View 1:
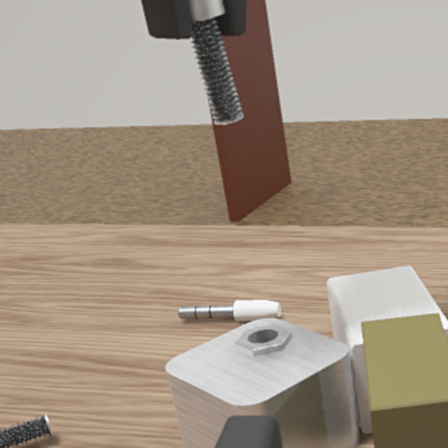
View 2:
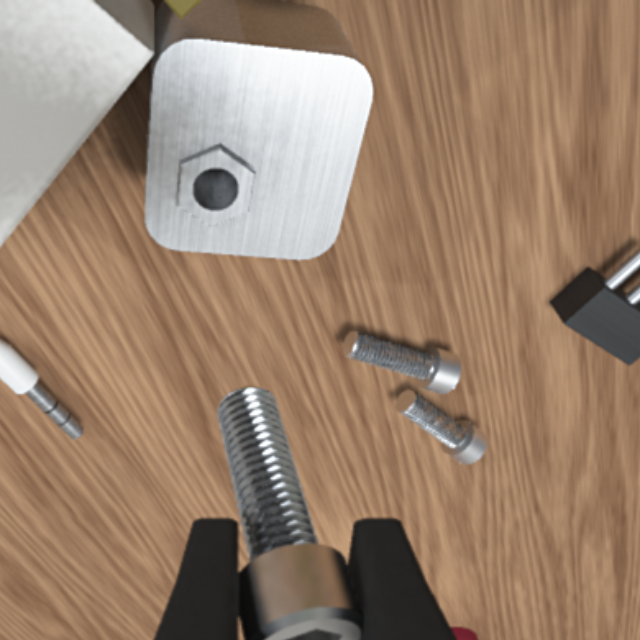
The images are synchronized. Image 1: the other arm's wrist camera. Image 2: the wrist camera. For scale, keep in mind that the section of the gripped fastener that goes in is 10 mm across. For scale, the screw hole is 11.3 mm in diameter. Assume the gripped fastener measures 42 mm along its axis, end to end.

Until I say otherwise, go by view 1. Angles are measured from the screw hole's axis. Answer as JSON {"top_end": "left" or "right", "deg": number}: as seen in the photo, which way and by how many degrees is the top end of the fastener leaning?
{"top_end": "left", "deg": 6}
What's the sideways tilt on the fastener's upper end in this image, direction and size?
Left, 6°
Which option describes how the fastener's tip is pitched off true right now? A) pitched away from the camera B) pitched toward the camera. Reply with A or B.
A
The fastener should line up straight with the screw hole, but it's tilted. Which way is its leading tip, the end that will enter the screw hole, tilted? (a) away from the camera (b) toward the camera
a
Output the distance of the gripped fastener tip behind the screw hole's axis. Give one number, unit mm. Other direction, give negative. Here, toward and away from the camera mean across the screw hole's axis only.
-2
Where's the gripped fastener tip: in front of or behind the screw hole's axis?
In front
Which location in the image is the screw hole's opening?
(263, 336)
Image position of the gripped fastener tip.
(229, 120)
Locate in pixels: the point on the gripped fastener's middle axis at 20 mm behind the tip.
(211, 57)
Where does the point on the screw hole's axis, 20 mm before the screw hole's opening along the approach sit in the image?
(254, 285)
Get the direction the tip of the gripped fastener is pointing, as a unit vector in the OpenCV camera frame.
[0.17, 0.88, 0.44]
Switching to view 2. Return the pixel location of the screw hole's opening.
(215, 189)
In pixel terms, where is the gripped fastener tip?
(246, 406)
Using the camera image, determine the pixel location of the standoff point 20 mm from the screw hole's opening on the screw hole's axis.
(220, 232)
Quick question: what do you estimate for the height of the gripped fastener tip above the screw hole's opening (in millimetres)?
79
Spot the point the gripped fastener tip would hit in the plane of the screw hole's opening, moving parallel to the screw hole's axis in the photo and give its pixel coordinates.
(217, 182)
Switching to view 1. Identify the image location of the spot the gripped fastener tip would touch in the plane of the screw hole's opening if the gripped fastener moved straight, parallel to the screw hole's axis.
(265, 337)
